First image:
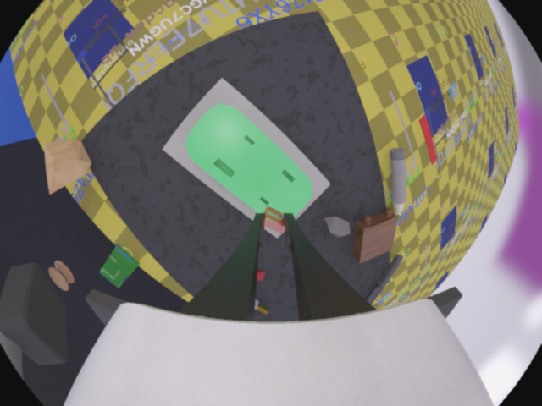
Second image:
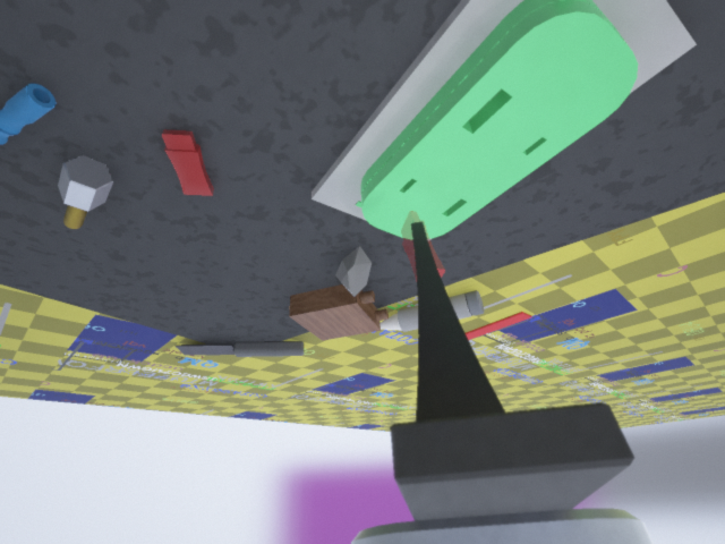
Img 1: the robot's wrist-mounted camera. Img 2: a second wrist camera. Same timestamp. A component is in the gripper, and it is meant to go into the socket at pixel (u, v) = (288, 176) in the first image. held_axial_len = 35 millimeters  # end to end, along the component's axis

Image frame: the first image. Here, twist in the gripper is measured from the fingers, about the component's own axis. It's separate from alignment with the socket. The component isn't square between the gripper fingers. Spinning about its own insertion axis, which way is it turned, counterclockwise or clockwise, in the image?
clockwise
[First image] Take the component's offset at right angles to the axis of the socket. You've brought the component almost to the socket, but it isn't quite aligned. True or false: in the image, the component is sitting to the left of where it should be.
True
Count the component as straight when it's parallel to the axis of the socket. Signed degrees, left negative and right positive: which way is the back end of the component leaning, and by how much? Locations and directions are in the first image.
-11°
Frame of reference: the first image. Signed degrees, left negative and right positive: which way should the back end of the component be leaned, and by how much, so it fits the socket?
+11°
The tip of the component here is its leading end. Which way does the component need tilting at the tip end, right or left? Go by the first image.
Left
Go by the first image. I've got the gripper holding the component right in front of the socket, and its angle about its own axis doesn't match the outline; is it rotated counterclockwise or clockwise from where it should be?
It's rotated 17° counterclockwise from where it should be.
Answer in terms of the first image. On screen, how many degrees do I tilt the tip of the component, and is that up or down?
9°, up
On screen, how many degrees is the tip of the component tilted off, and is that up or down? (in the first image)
9°, down
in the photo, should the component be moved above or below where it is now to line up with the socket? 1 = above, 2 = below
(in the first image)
1
